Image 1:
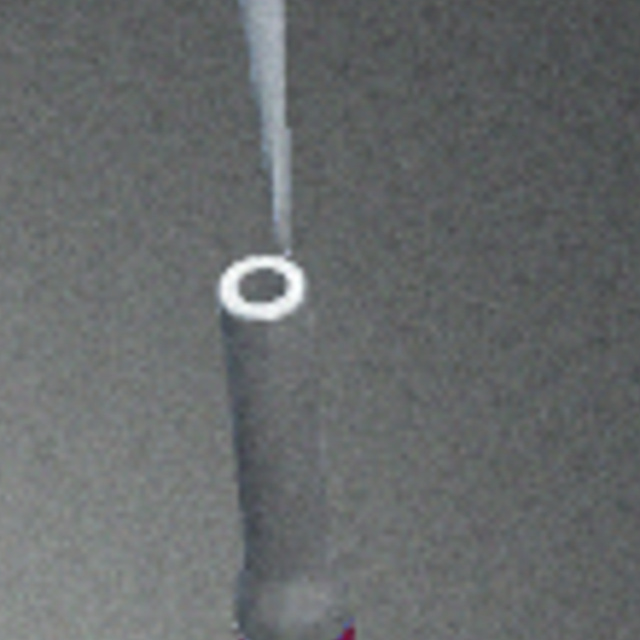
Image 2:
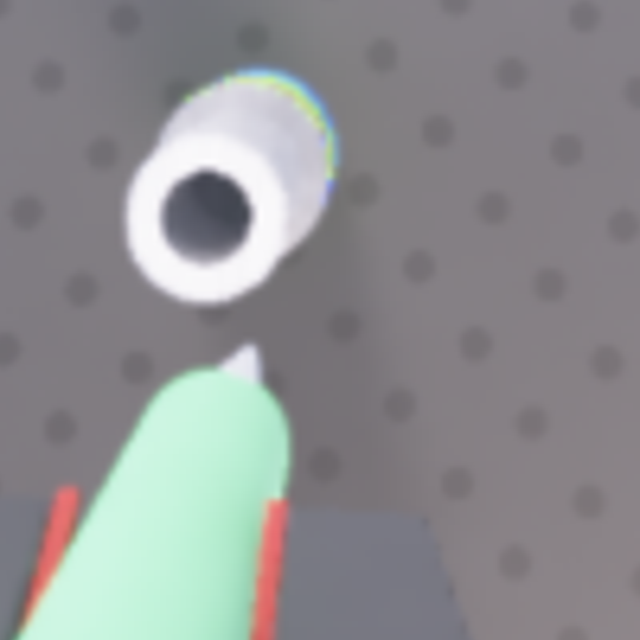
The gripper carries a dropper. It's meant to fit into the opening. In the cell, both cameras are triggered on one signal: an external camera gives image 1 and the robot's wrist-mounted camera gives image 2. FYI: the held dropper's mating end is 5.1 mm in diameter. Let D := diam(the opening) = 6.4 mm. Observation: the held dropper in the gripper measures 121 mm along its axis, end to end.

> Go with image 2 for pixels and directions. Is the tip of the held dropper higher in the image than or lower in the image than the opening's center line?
Lower
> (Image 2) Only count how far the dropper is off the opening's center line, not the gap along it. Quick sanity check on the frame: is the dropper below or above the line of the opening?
Below
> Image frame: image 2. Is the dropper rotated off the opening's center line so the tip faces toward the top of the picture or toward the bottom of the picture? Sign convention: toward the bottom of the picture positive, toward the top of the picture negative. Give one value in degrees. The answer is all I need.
0
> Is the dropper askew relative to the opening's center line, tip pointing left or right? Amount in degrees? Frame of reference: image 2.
0°
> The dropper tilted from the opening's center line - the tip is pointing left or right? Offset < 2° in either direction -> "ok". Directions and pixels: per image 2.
ok
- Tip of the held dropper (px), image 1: (284, 256)
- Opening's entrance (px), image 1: (262, 286)
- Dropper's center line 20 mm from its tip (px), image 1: (273, 126)
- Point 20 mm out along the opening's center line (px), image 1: (250, 158)
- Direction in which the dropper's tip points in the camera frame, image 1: [-0.01, 0.76, 0.65]
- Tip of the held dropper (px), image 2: (248, 356)
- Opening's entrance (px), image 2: (206, 217)
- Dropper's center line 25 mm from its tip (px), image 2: (230, 405)
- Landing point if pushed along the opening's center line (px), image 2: (255, 337)
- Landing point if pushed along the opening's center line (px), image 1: (291, 329)
